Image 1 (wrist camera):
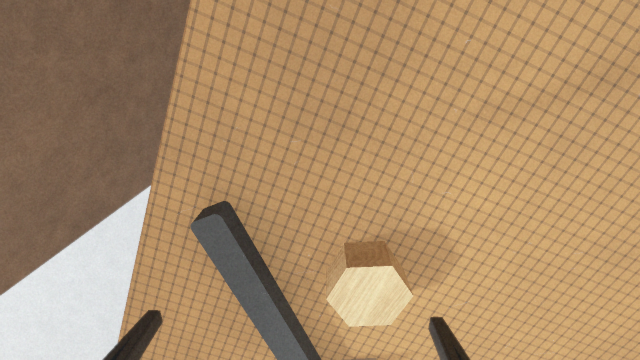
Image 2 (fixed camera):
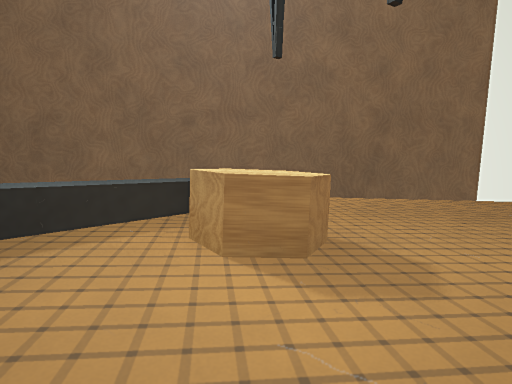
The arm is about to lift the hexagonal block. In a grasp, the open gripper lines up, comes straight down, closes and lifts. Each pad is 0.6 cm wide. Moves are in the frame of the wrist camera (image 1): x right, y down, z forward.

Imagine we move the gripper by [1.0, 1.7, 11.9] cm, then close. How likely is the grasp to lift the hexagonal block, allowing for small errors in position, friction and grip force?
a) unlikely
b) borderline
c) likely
a

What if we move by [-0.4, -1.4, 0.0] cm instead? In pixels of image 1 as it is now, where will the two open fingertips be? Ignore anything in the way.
[152, 282] and [419, 288]

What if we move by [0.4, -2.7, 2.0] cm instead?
[193, 238] and [422, 243]

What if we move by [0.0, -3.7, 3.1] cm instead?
[193, 216] and [406, 220]

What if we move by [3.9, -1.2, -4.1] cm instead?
[227, 340] and [632, 350]

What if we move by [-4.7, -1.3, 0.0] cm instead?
[44, 284] and [311, 291]

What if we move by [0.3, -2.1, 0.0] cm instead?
[169, 264] and [437, 271]

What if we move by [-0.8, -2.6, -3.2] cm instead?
[77, 278] and [439, 287]

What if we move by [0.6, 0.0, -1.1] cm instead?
[162, 328] and [455, 336]
